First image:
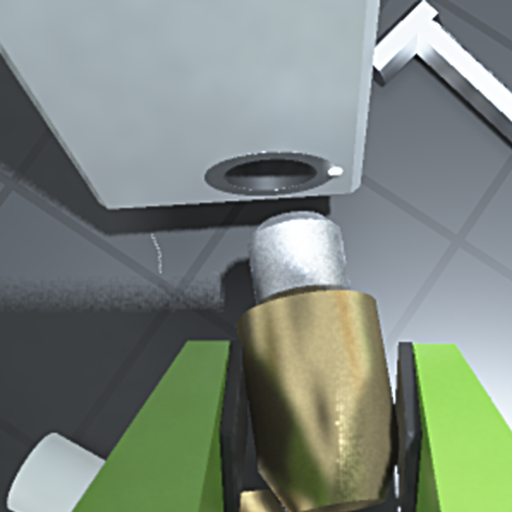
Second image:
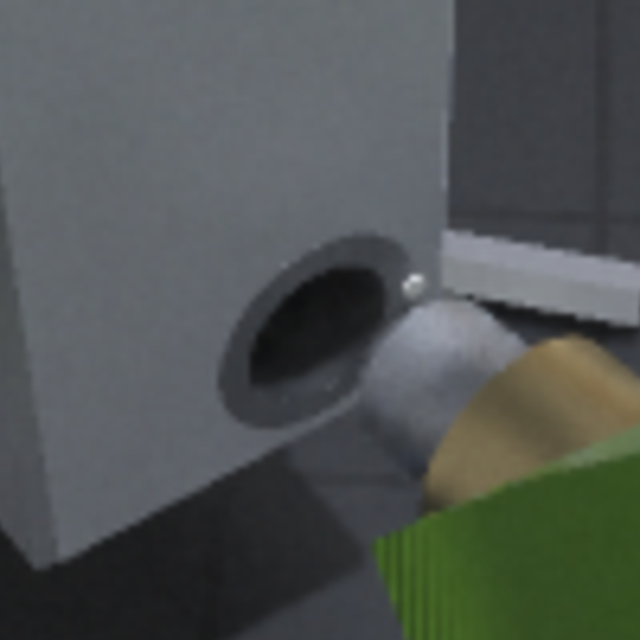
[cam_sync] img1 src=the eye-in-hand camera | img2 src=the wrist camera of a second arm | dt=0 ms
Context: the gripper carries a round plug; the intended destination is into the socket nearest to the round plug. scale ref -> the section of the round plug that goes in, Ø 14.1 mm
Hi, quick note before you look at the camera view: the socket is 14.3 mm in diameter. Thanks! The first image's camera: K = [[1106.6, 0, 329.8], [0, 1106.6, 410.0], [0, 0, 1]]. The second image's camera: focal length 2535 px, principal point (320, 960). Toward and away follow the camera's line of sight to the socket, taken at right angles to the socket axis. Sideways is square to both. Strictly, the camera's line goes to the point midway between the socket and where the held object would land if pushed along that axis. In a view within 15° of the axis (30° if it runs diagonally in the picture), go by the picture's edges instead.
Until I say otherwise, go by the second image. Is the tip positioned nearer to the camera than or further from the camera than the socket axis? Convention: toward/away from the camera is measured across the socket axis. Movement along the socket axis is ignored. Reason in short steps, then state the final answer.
The second image: tip at (404, 359), socket at (317, 333)
The first image: tip at (291, 224), socket at (270, 175)
Let g be the gap along the axis, d the offset away from the second image's camera, and s the offset to the right in the second image
s ≈ 3.9 mm
In the second image it looks 6.5 mm out along the axis: 0.82 g + 0.57 d - 0.01 s = 6.5
In the first image it looks 2.7 mm across the axis (right is positive): 0.49 d + 0.87 s = 2.7
Solving: g = 9.0 mm, d = -1.4 mm
=> nearer
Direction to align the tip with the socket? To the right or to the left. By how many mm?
3.9 mm left
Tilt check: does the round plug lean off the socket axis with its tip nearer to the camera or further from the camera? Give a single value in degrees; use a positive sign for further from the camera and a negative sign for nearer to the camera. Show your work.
Tip at (404, 359)
10 mm back along its center line: (484, 424)
If it were straight, that would be at (475, 436)
The difference has a component of 1.4 px nearer to the camera
At about 6.32 px/mm, that's 1.4 / 6.32 = 0.2 mm
Its tail end leans asin(0.2 / 10) = 1° that way, so its tip points further from the camera
=> 1
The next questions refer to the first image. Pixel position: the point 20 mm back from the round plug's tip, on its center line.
(312, 353)
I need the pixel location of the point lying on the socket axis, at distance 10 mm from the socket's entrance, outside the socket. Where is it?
(274, 238)
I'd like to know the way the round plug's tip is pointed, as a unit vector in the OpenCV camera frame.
[-0.16, -0.97, 0.19]
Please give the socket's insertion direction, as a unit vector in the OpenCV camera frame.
[-0.07, -0.99, 0.12]
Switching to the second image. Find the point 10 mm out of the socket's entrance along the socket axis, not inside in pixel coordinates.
(384, 408)
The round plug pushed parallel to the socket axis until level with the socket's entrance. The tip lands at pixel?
(344, 294)
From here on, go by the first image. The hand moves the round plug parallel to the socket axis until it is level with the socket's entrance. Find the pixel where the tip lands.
(287, 167)
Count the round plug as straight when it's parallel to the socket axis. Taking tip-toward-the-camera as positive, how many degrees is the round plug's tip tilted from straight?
-4 degrees
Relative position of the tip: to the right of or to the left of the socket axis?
right
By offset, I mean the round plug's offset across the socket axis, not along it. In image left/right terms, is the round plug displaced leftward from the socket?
No
